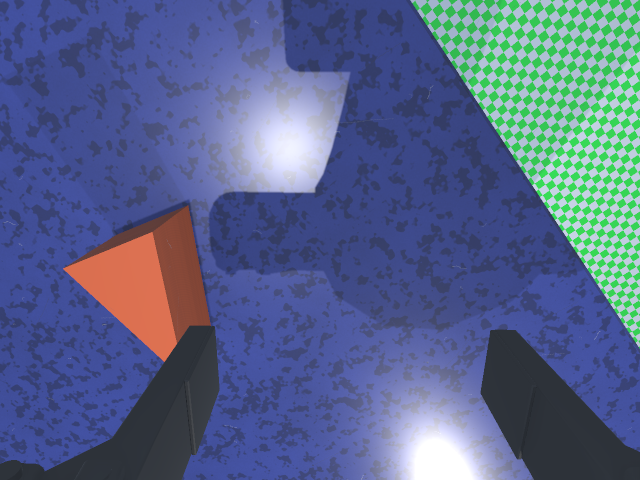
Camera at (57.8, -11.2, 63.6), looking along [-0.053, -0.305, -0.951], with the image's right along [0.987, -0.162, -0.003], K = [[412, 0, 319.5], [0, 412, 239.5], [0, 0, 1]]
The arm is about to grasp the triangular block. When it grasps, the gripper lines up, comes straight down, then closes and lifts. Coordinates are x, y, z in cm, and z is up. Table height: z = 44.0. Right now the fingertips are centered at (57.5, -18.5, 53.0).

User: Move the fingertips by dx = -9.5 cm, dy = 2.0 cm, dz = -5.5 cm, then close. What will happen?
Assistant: It's held firmly, and lifts cleanly.

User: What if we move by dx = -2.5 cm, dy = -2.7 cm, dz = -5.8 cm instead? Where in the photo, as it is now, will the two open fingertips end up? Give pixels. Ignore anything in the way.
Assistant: (208, 341) and (384, 343)

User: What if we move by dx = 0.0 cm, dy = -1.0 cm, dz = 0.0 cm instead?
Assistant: (225, 386) and (486, 390)

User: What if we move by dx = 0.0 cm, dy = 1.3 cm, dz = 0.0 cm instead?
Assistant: (206, 318) and (483, 322)

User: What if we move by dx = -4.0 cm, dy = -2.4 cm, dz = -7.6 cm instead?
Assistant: (188, 322) and (349, 324)
